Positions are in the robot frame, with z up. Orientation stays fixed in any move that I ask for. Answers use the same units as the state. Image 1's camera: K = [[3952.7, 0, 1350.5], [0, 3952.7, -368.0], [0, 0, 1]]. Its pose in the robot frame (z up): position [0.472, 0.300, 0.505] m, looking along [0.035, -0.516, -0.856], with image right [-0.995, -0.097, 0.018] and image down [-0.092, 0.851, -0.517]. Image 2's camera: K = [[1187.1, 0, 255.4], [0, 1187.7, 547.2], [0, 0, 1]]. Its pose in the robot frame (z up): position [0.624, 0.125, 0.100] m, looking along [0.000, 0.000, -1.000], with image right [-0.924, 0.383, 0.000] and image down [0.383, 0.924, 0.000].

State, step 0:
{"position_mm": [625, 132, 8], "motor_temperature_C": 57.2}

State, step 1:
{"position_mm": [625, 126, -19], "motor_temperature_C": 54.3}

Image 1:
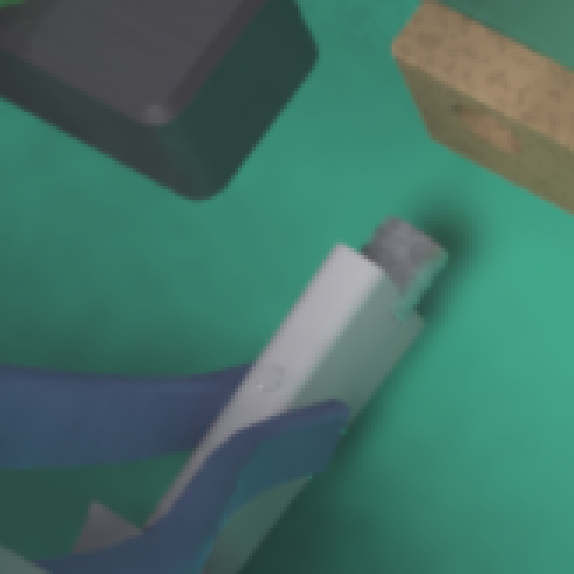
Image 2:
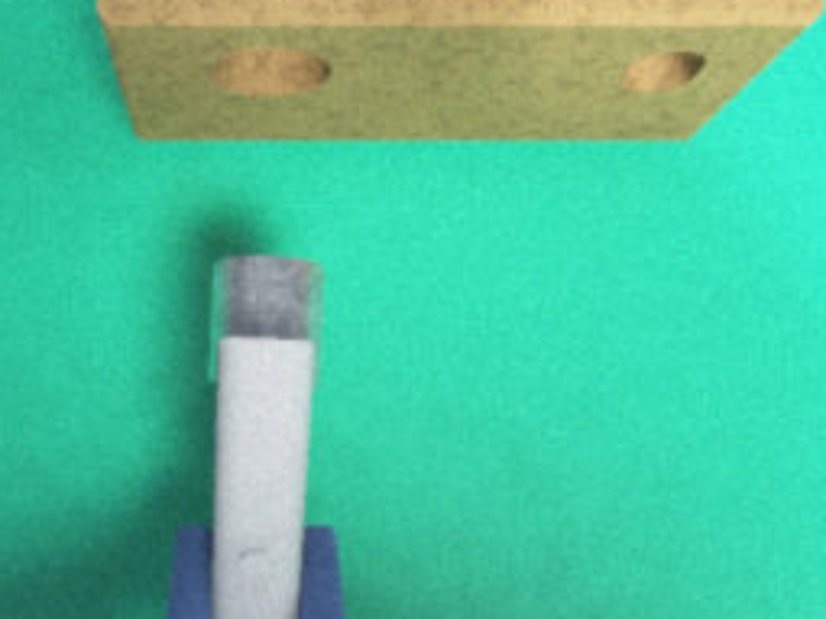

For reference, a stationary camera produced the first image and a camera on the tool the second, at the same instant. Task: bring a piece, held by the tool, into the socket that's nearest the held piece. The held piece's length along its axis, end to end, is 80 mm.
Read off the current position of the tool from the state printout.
[625, 126, -19]
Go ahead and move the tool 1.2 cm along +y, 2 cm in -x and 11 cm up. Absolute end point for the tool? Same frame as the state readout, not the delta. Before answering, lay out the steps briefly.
Now at [625, 126, -19]
Move by [-20, 12, 110]
x: 625 - 20 = 605
y: 126 + 12 = 138
z: -19 + 110 = 91
Final answer: [605, 138, 91]
